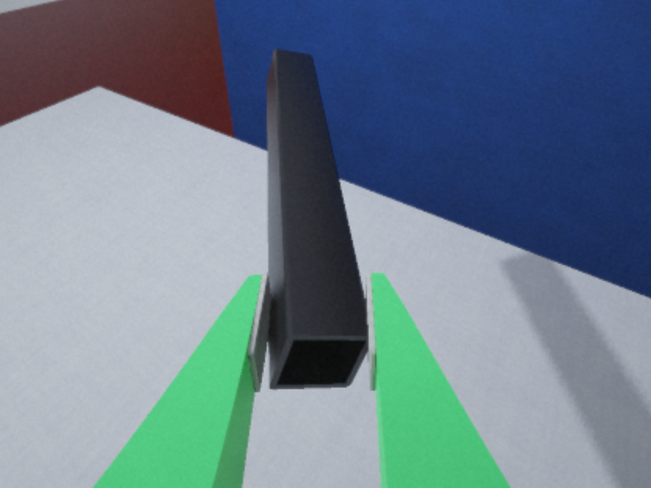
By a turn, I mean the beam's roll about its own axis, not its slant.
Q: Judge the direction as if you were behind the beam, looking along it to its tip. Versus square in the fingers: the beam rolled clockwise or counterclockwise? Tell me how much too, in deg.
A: clockwise, 18 deg
